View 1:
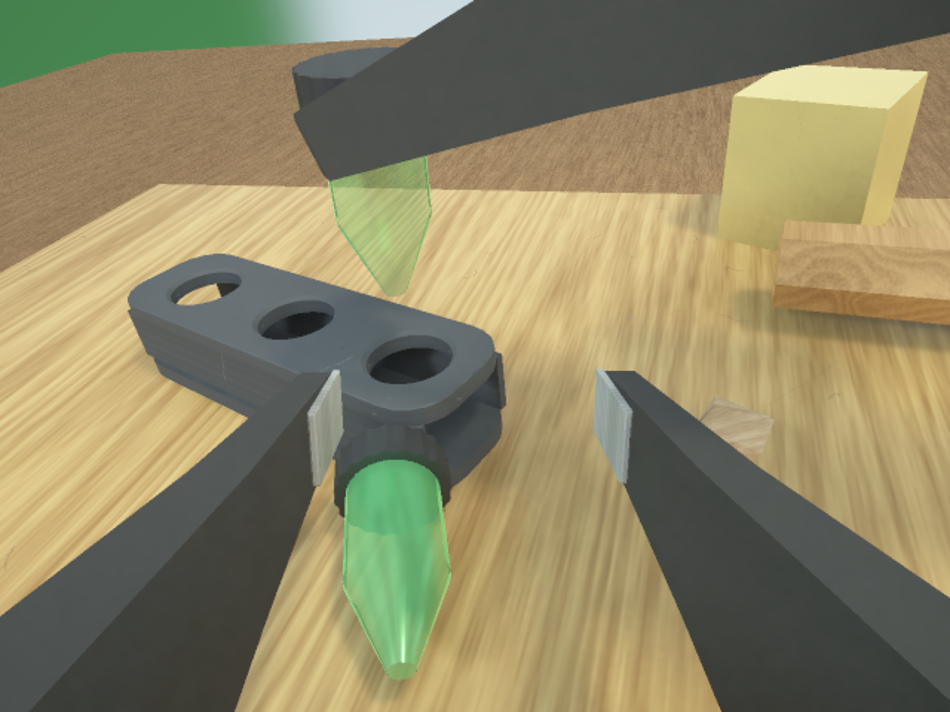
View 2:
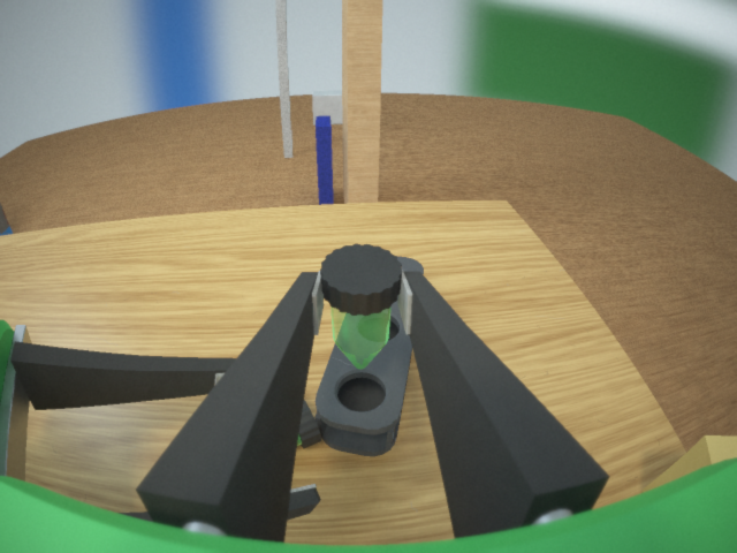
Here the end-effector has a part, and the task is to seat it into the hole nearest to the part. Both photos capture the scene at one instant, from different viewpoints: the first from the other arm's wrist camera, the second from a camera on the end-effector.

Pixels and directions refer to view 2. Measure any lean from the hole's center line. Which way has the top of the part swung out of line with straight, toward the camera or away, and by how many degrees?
Toward the camera, 2°
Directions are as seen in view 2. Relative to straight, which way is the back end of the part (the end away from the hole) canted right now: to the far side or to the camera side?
Camera side
